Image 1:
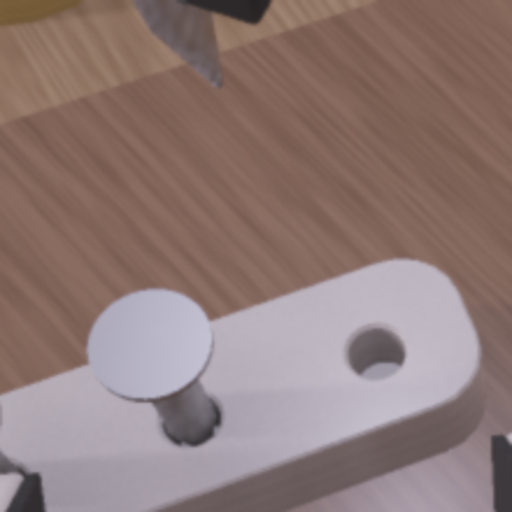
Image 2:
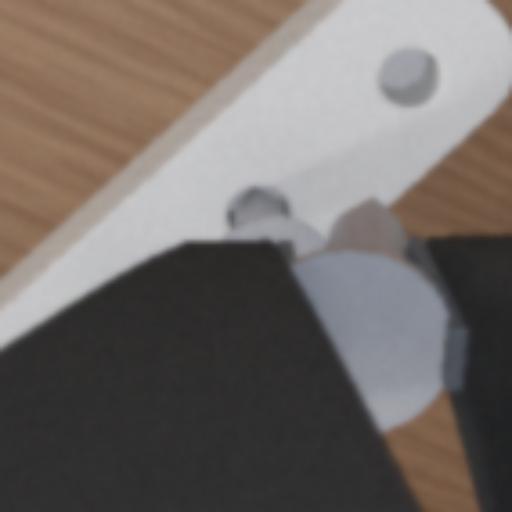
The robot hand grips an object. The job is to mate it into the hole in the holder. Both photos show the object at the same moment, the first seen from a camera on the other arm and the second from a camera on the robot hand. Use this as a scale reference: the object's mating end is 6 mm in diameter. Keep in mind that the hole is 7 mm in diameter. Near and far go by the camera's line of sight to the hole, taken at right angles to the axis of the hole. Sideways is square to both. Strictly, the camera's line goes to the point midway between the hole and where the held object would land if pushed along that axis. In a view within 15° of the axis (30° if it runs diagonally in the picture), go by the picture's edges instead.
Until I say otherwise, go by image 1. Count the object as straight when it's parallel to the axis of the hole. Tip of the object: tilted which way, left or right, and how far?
9° to the right
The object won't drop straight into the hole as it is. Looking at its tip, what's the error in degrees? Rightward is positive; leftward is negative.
+9°
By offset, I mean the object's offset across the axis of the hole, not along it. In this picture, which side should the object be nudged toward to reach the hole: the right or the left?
It should be nudged toward the right.
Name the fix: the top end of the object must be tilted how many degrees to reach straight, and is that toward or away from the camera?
7 degrees toward the camera
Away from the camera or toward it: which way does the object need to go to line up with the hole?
toward
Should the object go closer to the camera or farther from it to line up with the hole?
Closer
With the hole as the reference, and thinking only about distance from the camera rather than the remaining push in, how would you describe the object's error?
Further from the camera than the target
